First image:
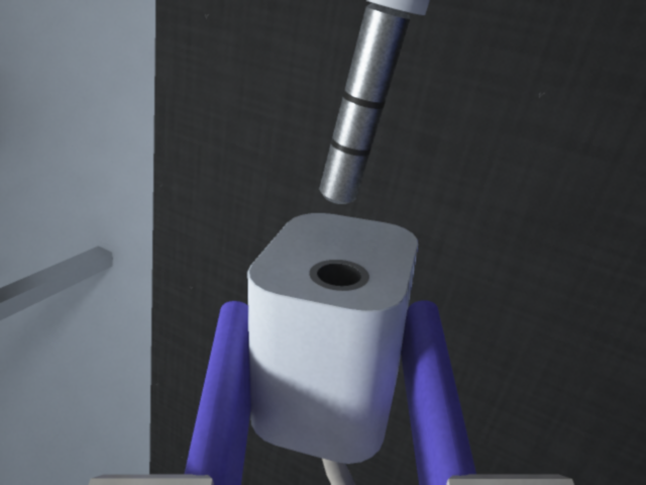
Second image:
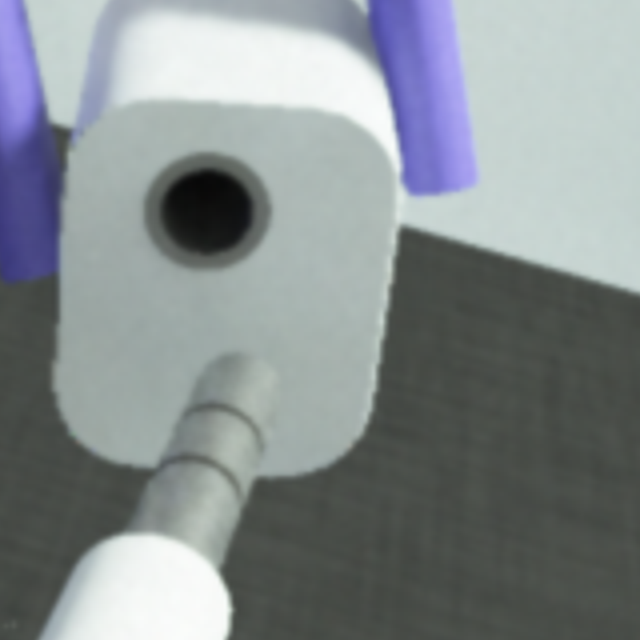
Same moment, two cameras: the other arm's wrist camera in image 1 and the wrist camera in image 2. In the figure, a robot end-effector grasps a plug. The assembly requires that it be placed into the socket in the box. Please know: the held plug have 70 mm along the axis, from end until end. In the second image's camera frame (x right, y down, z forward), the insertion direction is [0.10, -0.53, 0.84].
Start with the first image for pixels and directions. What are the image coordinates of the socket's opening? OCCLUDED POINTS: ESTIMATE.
x=339, y=274

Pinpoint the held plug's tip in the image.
x=336, y=197

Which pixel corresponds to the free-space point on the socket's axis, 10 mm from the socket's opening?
x=343, y=216

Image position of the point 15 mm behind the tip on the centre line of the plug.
x=360, y=111

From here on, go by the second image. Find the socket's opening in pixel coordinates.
x=207, y=212

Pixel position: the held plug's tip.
x=242, y=386

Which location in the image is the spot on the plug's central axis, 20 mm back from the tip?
x=183, y=522

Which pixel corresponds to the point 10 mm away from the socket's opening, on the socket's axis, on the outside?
x=204, y=269

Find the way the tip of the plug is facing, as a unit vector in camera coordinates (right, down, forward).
[0.29, -0.50, 0.82]

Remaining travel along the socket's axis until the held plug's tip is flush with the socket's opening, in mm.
8.8 mm

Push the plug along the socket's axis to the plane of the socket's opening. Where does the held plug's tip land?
x=242, y=332

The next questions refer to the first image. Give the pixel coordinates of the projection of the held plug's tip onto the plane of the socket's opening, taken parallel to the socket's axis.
x=333, y=244

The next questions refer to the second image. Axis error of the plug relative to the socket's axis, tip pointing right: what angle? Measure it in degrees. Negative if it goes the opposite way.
11

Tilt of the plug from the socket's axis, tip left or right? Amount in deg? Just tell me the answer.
11° right

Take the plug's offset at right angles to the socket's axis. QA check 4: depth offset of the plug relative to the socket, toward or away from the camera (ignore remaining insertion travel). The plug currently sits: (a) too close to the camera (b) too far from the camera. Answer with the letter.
b

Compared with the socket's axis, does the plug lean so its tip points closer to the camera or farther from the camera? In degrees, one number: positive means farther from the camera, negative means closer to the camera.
1

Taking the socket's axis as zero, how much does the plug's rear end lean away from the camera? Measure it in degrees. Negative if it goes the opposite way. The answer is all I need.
-1

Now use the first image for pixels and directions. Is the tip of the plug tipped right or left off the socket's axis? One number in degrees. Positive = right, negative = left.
-11

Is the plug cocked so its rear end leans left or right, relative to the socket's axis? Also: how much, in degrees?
11° right
